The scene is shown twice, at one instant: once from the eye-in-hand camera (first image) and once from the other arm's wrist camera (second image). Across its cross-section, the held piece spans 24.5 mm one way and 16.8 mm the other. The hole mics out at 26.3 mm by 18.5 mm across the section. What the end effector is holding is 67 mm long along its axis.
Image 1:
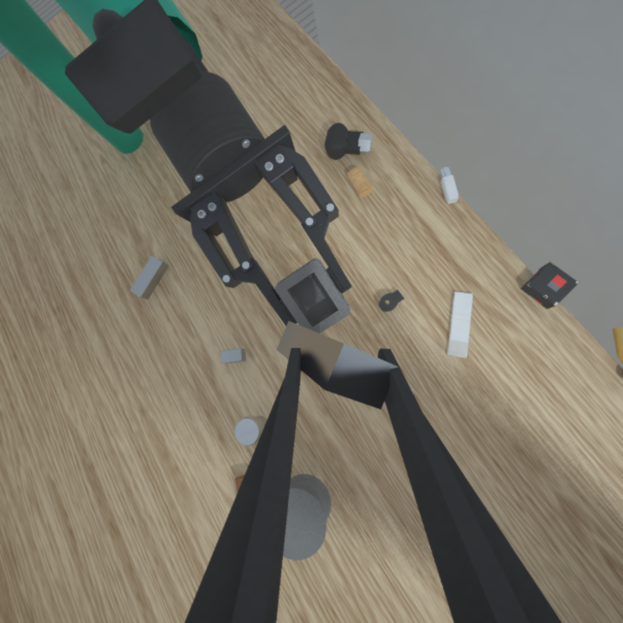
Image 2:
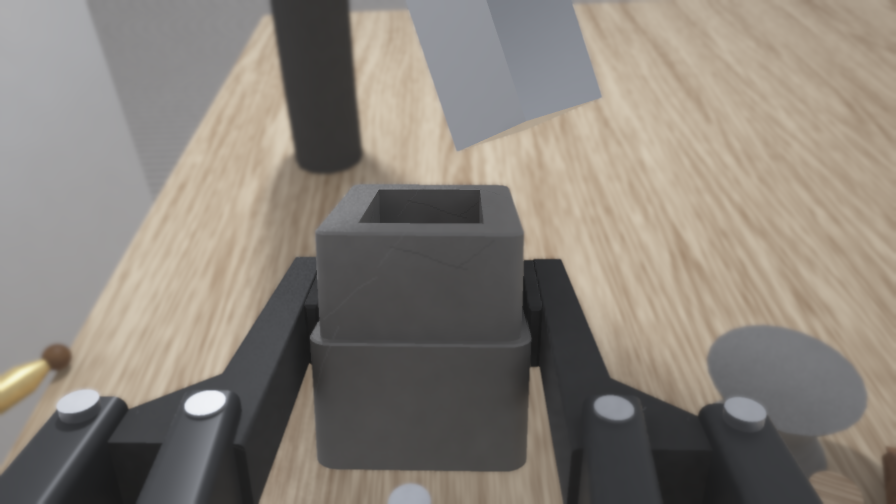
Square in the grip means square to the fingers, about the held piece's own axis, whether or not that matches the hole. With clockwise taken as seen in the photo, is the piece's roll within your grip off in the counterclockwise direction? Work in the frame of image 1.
No

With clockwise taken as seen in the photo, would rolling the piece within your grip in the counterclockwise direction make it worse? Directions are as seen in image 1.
No

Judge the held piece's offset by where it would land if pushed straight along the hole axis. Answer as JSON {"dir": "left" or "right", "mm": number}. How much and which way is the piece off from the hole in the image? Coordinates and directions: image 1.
{"dir": "left", "mm": 5.9}

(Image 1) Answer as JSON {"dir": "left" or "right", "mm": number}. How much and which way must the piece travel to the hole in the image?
{"dir": "right", "mm": 5.9}

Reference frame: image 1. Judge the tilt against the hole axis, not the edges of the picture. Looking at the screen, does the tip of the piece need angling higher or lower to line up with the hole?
Higher

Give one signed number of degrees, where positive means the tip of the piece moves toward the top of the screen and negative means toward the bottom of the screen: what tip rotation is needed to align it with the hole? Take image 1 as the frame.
2.1

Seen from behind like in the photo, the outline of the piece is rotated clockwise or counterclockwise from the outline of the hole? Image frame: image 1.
counterclockwise

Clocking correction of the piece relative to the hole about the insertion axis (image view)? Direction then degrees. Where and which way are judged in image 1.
CW 31.2 deg

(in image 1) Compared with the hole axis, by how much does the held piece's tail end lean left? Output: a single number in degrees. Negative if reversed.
-21.8

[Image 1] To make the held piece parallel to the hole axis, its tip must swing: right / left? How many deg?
right, 21.8°

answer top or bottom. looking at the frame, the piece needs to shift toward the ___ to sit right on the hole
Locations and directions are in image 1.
top

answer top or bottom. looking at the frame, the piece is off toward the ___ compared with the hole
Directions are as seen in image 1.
bottom
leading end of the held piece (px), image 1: (302, 343)
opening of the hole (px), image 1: (312, 300)
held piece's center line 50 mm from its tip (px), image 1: (342, 365)
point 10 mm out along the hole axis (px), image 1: (312, 301)
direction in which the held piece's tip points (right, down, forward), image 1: [-0.37, -0.10, 0.92]
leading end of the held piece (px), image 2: (525, 126)
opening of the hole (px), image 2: (425, 204)
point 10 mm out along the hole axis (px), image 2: (425, 143)
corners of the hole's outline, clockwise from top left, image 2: (379, 189), (479, 189), (483, 223), (358, 222)
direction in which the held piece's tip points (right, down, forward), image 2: [0.32, 0.94, 0.08]
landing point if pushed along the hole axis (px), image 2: (523, 187)
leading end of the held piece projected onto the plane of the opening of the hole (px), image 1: (303, 338)

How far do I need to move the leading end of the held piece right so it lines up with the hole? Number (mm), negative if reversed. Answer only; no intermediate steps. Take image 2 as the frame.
-17.1

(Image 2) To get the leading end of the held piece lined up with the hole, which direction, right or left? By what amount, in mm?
left, 17.1 mm
